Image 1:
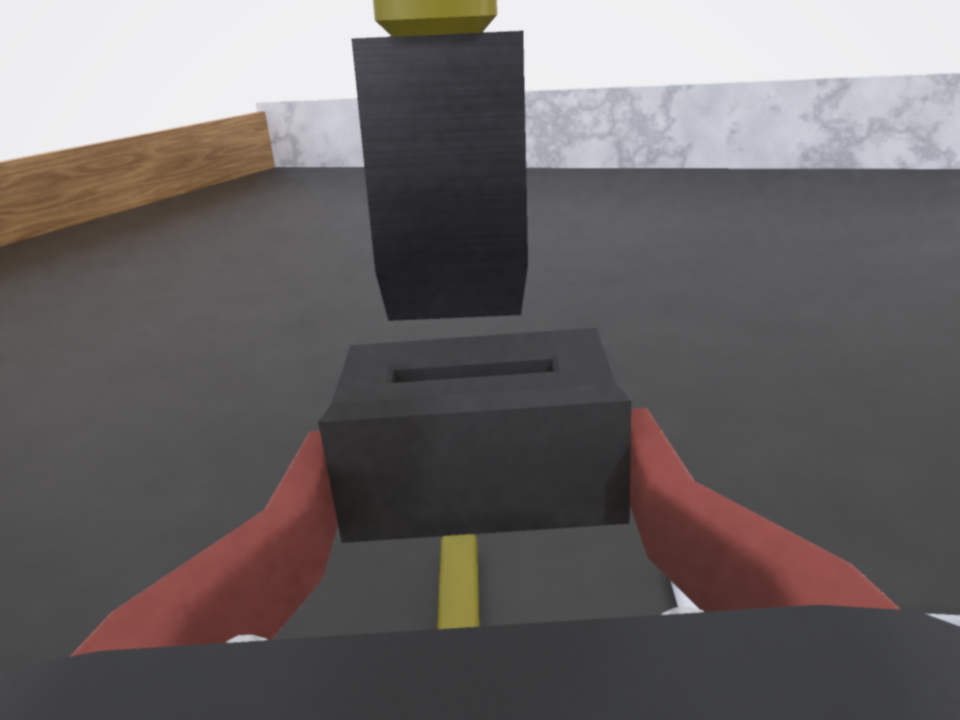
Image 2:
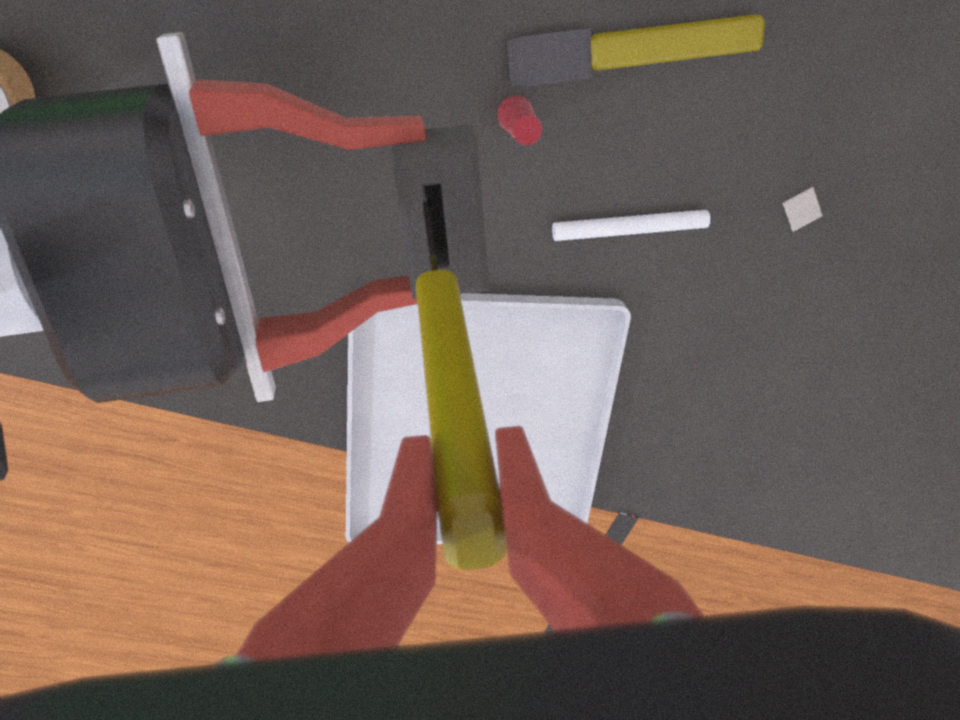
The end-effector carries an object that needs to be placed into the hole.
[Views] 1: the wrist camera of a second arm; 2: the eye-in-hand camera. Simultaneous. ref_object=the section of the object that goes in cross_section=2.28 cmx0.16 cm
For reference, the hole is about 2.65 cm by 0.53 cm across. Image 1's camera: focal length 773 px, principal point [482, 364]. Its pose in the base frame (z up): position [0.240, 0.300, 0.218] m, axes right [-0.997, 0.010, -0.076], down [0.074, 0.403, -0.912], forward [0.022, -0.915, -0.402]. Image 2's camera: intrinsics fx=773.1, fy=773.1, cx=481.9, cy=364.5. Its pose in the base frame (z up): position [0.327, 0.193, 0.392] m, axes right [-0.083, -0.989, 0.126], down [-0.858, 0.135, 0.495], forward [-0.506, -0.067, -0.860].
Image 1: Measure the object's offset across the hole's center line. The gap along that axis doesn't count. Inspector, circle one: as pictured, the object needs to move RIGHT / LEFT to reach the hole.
Right

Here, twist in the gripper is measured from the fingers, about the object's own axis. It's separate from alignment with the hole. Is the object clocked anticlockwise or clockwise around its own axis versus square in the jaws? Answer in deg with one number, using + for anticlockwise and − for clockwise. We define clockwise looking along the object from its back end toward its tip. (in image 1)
0

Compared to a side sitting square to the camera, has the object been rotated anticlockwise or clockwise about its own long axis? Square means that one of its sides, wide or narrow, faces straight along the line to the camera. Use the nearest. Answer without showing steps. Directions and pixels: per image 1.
clockwise

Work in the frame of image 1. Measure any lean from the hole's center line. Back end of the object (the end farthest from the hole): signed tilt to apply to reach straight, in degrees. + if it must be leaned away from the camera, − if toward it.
-2°

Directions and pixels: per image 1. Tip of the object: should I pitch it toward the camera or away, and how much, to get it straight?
Away, 2°

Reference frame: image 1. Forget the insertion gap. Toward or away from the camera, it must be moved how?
Away from the camera

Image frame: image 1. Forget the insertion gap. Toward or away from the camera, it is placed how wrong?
Too much toward the camera
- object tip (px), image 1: [454, 317]
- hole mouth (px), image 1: [472, 368]
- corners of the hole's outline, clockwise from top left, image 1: [393, 366], [552, 355], [555, 369], [390, 381]
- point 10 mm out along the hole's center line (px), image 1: [467, 311]
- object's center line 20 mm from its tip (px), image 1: [446, 186]
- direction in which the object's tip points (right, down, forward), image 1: [0.04, 0.91, 0.42]
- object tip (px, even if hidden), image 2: [428, 234]
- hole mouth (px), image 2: [437, 227]
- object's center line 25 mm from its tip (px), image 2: [434, 270]
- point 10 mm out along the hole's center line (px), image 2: [438, 239]
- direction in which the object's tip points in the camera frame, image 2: [-0.12, -0.53, 0.84]
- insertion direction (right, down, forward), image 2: [-0.08, -0.50, 0.86]
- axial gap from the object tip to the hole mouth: 10.2 mm
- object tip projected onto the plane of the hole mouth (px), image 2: [428, 222]
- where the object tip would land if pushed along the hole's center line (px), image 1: [460, 376]

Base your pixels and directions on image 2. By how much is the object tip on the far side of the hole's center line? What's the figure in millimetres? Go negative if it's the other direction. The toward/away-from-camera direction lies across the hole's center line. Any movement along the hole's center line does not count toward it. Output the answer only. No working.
-1.8

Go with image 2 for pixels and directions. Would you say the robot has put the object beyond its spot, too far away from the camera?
No

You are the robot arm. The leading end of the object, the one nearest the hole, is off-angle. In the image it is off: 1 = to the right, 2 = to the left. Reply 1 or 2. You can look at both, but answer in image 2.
2
